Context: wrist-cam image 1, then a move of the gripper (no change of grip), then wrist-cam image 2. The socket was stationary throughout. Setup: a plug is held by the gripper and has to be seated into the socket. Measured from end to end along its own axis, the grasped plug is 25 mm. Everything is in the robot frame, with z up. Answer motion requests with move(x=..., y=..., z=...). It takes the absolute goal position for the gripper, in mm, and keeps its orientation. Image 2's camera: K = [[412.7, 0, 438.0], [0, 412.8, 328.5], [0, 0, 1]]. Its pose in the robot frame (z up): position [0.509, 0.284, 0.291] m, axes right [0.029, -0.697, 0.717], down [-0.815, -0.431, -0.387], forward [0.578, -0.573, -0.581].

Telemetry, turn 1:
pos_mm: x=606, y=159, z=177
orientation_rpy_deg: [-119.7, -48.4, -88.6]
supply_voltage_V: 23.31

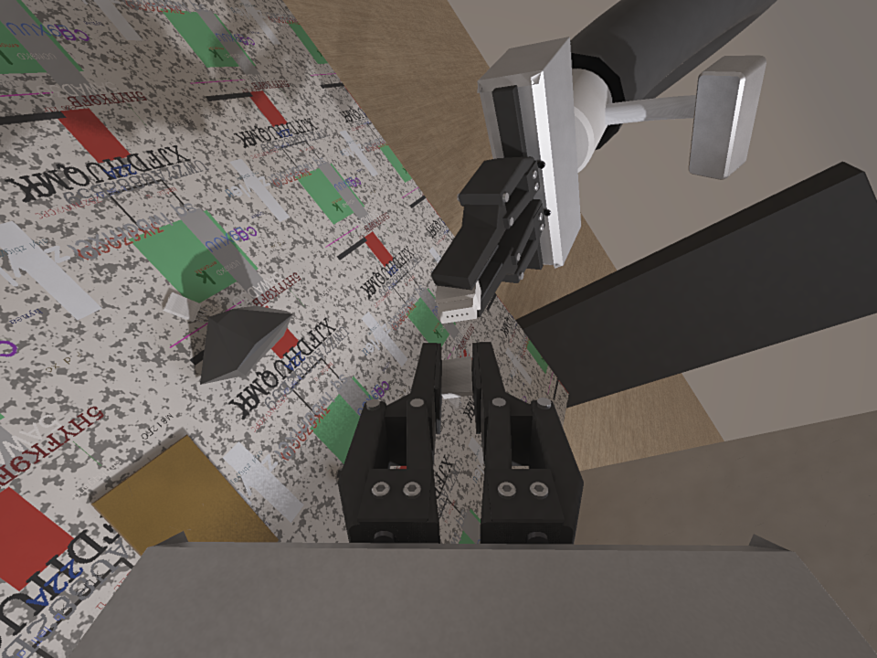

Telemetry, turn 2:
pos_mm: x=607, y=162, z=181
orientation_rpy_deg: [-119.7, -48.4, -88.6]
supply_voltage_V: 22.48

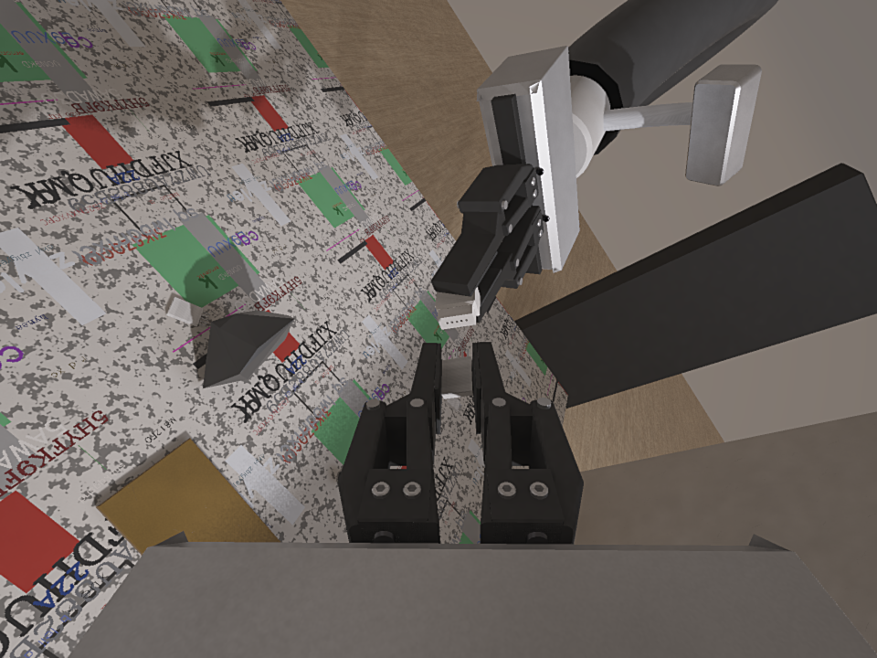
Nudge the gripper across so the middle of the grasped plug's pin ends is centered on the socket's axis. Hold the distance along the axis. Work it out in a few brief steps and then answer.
Now at x=607, y=162, z=181
Move by x=0, y=0, z=-2
x: 607 + 0 = 607
y: 162 + 0 = 162
z: 181 - 2 = 179
So: move(x=607, y=162, z=179)
